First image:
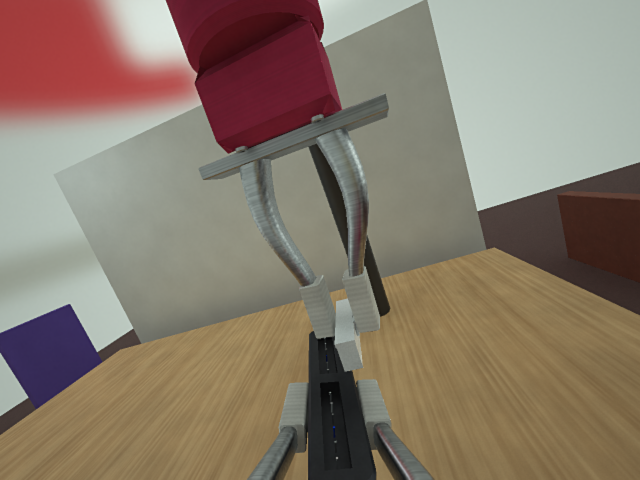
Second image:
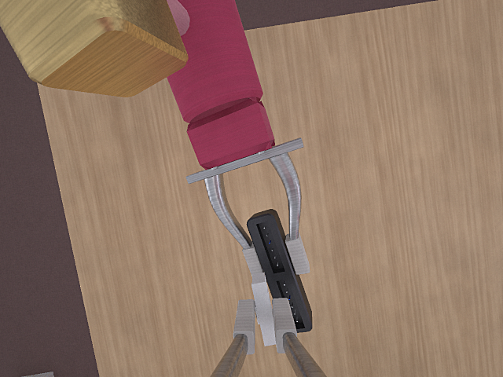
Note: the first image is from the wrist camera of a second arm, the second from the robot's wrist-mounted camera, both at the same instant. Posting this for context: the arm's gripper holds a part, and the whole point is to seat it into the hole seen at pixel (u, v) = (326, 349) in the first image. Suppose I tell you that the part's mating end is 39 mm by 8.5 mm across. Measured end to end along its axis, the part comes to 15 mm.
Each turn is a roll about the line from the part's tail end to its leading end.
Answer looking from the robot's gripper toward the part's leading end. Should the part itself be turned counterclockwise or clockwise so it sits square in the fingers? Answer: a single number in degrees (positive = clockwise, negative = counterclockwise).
9
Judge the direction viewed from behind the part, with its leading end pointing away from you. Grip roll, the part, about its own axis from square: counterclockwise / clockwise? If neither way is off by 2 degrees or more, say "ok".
counterclockwise
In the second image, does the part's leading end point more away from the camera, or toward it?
away
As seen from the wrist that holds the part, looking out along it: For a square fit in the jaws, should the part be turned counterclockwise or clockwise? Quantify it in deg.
clockwise, 9 degrees
